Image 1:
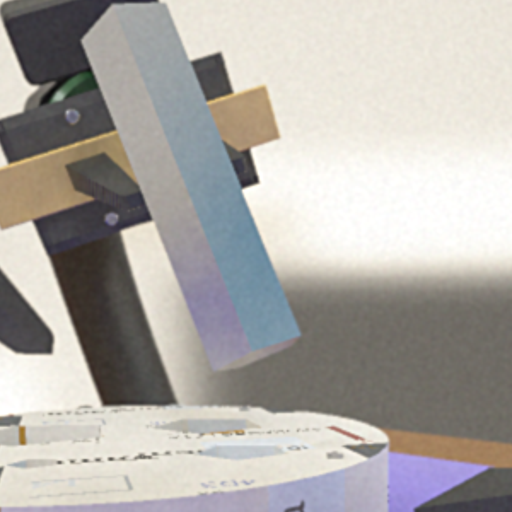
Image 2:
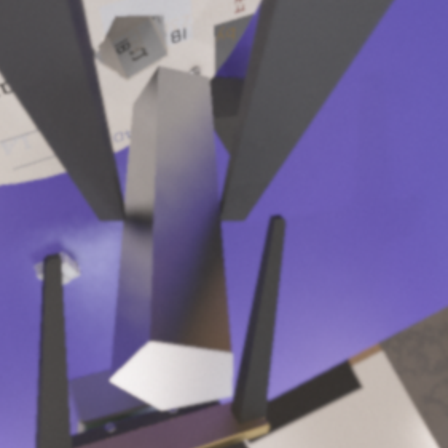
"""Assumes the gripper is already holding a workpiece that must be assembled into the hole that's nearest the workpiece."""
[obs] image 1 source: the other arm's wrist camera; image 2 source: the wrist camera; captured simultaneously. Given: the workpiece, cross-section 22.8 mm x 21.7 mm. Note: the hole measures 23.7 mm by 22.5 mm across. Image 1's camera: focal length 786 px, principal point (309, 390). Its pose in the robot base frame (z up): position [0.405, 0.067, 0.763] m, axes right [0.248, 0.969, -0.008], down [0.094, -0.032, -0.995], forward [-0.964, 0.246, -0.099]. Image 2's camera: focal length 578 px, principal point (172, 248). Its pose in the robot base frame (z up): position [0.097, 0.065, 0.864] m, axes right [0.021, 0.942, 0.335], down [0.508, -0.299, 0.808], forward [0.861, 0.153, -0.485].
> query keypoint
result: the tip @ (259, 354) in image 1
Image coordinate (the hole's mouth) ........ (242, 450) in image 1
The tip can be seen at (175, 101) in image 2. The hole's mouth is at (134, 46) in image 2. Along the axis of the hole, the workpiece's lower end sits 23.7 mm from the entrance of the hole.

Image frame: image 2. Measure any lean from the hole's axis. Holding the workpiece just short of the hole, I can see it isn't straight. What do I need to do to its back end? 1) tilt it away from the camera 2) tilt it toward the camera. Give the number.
1
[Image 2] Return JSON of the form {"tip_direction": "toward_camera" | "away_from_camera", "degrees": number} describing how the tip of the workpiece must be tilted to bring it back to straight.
{"tip_direction": "toward_camera", "degrees": 18}
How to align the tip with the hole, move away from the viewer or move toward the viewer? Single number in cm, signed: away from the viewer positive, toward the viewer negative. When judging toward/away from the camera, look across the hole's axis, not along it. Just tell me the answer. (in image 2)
-0.29
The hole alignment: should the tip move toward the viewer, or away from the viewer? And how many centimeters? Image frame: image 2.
0.29 cm toward
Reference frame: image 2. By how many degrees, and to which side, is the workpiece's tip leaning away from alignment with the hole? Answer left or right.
14 degrees, right
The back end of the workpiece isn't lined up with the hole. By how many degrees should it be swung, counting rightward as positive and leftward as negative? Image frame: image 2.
+14°
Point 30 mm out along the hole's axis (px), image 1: (240, 329)
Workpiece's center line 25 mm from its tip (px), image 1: (221, 260)
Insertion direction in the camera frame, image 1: [0.01, 1.00, 0.10]
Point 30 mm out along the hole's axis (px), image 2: (167, 117)
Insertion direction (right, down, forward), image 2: [-0.33, -0.81, 0.49]
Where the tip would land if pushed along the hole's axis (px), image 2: (148, 47)
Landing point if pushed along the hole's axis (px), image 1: (260, 450)
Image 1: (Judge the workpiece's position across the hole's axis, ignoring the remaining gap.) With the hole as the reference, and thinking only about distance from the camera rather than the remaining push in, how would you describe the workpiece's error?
Closer to the camera than the target
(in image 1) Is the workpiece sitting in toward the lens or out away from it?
in
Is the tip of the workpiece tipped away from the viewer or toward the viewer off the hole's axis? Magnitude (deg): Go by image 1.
10 degrees toward
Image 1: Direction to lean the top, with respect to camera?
Toward the camera.
